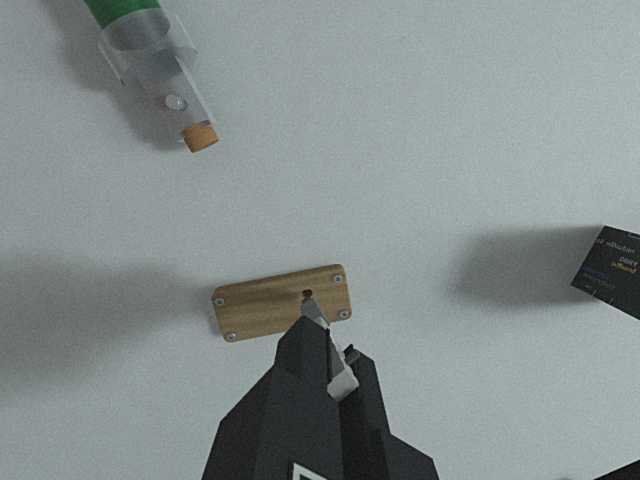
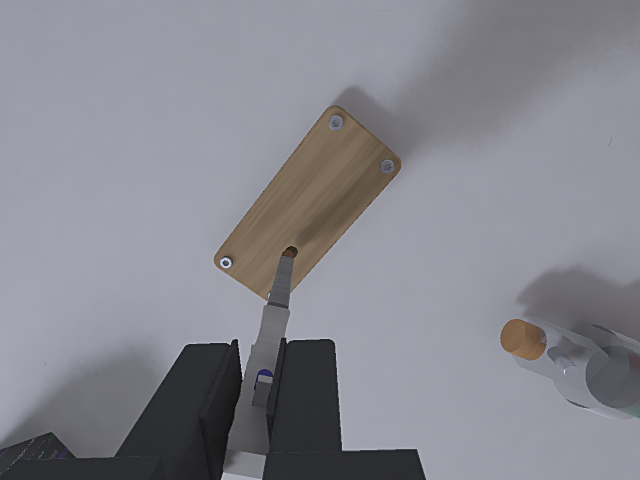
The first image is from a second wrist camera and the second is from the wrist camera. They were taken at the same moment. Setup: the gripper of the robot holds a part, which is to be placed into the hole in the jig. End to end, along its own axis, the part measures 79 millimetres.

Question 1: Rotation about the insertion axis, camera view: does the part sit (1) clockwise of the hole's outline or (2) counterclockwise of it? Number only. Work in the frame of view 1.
2

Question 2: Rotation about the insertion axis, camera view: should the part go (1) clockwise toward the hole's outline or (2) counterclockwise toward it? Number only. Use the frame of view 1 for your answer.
1

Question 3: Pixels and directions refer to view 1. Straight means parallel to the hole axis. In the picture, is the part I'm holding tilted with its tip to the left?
Yes

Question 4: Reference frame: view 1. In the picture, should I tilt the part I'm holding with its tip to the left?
No

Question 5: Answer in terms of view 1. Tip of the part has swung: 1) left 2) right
1

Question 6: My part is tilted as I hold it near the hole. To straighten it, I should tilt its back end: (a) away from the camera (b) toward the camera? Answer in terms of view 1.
a

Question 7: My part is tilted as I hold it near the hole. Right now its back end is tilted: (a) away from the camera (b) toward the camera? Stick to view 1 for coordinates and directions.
b

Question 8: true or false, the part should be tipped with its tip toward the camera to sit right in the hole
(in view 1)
true

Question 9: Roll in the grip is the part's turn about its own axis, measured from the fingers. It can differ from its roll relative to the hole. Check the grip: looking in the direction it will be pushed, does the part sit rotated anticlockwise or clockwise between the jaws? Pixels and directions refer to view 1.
It sits rotated clockwise between the jaws.

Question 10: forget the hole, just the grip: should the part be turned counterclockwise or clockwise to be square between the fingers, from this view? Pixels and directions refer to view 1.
counterclockwise

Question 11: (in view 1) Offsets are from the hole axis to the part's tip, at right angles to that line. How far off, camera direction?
1 mm too far from the camera.

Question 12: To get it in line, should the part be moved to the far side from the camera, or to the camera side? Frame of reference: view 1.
To the camera side, 1 mm.

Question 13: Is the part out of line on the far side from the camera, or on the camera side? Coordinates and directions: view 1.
On the far side from the camera, 1 mm.
